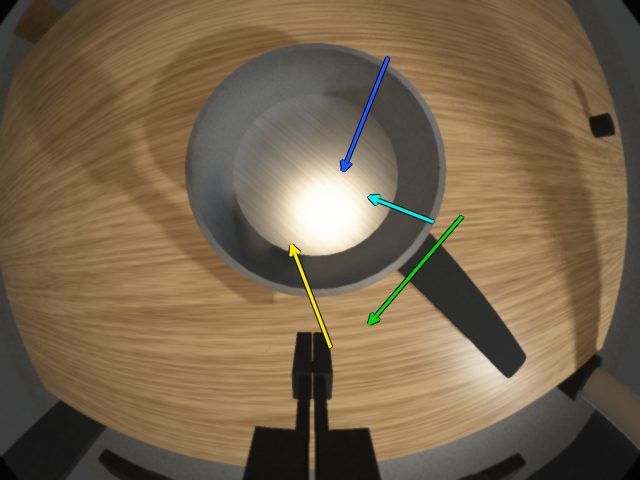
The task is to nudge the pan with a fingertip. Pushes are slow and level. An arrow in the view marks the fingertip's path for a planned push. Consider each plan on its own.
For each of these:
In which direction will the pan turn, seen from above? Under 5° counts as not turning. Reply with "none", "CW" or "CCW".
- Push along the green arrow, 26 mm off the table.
CW
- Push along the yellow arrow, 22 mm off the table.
CW
